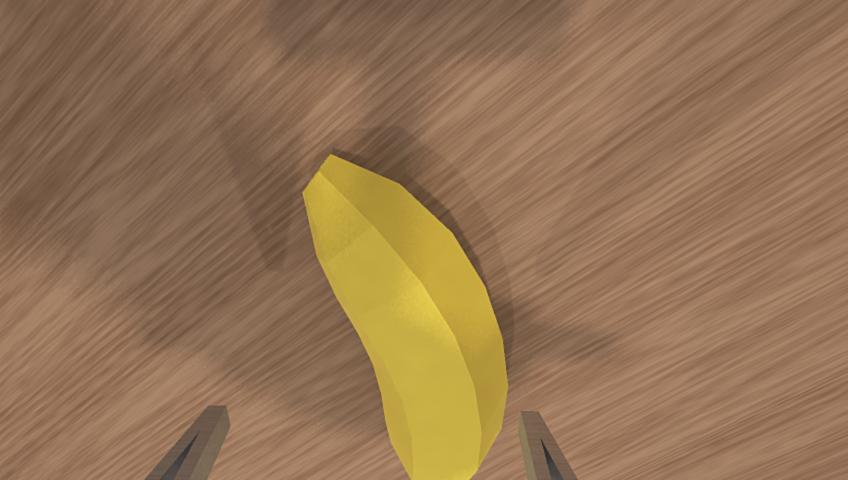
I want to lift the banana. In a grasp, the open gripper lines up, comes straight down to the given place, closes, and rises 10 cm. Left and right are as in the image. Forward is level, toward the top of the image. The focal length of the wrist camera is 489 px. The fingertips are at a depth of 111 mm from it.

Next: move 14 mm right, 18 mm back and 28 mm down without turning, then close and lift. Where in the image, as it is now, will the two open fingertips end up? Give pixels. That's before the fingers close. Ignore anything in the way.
(322, 386) and (546, 390)

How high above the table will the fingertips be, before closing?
8 mm

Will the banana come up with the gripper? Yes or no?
Yes
